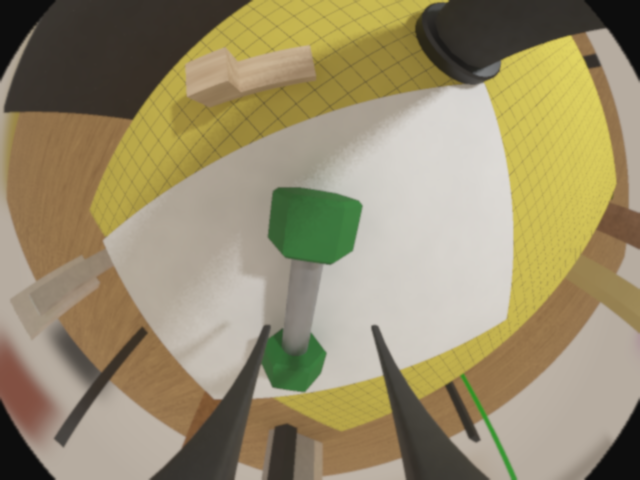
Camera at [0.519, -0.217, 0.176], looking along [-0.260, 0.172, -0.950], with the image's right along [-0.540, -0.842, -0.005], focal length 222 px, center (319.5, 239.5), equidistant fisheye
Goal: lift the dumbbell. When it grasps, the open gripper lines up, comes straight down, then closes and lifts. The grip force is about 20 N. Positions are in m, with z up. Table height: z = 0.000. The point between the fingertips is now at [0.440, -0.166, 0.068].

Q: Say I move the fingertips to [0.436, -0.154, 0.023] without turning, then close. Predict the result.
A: It's held firmly, and lifts cleanly.

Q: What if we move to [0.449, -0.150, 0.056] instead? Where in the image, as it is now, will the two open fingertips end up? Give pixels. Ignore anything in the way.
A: [248, 315] and [340, 317]

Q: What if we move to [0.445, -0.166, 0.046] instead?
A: [272, 302] and [362, 302]
